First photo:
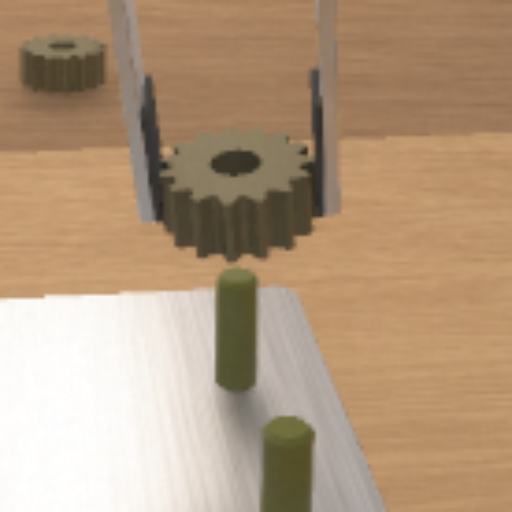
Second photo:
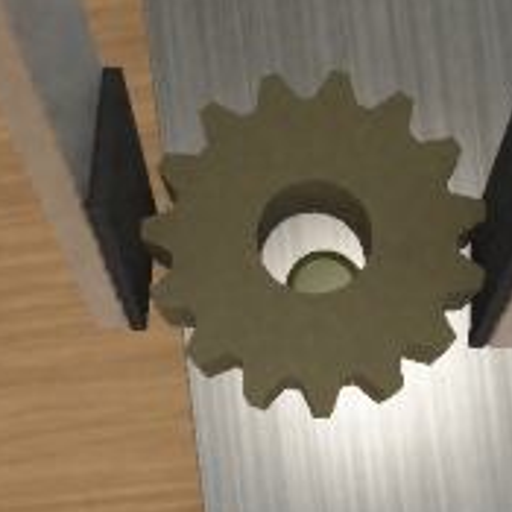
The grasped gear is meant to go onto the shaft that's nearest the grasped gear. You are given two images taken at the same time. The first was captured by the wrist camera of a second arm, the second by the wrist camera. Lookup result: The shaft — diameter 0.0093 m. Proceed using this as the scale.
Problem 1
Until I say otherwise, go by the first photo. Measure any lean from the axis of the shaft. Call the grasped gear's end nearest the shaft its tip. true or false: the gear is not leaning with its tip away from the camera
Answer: false
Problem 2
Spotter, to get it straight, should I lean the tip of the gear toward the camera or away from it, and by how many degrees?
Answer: Toward the camera, 8°
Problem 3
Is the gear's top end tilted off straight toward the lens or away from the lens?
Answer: Toward the lens, 8 degrees.
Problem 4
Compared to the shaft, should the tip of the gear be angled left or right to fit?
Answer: Left.
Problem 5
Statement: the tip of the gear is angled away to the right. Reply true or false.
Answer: true
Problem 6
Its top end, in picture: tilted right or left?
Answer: left
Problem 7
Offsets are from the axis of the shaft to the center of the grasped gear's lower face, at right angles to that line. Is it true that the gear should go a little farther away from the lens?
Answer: Yes
